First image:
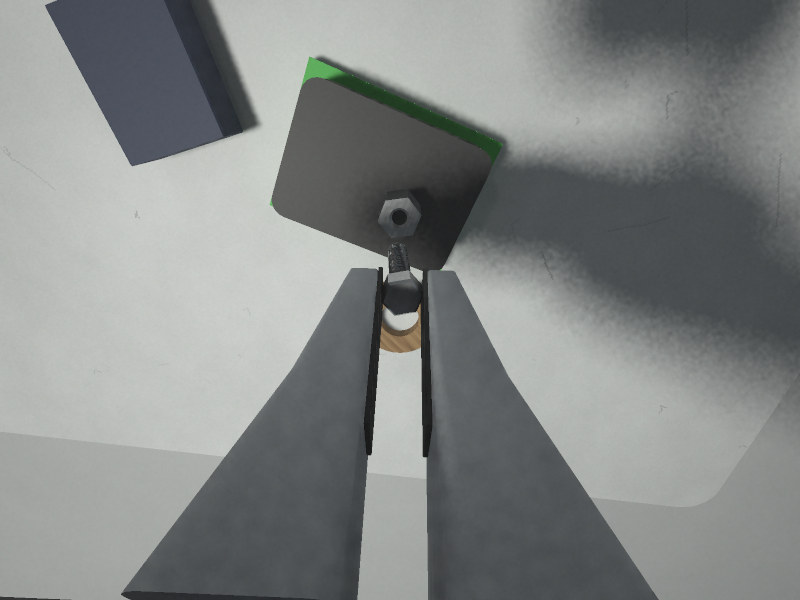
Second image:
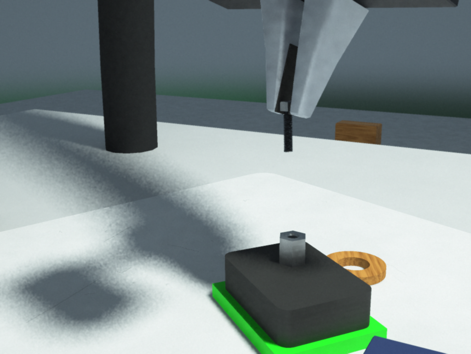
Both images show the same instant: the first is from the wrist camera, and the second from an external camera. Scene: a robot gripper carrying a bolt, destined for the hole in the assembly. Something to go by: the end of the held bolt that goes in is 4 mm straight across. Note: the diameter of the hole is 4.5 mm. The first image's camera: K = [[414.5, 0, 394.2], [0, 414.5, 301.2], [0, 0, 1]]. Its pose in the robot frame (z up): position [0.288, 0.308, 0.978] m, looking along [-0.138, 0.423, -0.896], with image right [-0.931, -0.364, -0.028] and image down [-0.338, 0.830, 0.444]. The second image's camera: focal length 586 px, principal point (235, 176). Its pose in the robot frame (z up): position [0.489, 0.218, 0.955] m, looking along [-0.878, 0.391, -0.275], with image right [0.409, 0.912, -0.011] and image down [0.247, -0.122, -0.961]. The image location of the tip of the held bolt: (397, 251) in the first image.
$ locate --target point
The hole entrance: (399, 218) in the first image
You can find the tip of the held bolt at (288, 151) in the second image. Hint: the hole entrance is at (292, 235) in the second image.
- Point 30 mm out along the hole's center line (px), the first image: (397, 253)
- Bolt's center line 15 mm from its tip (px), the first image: (400, 282)
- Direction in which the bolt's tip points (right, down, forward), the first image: [-0.03, -0.47, 0.88]
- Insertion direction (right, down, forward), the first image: [0.03, -0.44, 0.90]
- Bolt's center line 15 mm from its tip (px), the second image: (287, 115)
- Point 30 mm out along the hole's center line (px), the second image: (293, 170)
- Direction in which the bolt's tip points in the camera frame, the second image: [0.03, 0.98, 0.21]
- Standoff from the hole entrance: 38.7 mm
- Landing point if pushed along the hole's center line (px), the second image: (287, 237)
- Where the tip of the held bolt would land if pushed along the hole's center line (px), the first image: (400, 206)
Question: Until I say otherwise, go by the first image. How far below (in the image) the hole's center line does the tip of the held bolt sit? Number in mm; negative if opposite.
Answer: -3.5
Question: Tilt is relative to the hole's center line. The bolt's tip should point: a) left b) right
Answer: b
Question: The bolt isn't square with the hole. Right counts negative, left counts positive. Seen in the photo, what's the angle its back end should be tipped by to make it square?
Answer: 3°
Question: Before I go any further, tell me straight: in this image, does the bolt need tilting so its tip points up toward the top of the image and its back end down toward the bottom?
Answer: No
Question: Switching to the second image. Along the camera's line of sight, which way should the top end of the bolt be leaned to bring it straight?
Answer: Toward the camera
